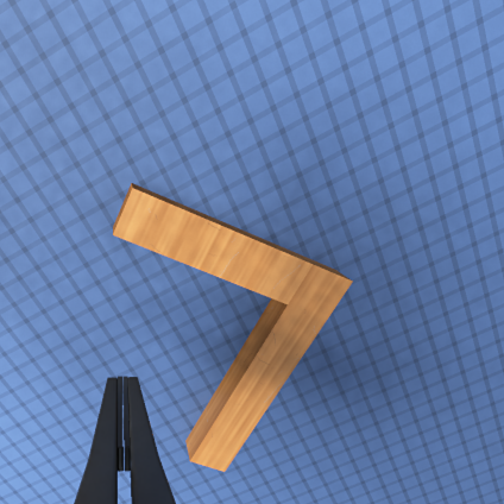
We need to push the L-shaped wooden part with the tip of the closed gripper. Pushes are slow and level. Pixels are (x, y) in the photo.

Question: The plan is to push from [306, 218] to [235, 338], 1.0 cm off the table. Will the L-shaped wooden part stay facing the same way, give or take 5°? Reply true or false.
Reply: true
